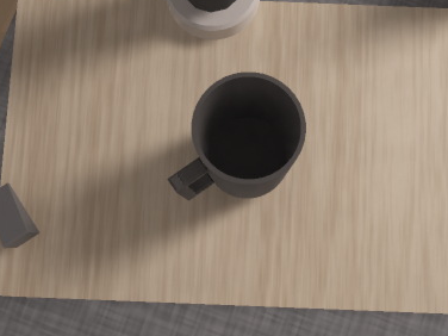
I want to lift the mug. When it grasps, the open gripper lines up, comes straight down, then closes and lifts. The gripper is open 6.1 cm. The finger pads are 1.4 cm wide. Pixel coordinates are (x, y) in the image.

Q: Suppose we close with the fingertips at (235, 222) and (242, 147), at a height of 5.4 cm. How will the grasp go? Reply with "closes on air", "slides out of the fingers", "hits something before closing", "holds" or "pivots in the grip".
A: holds
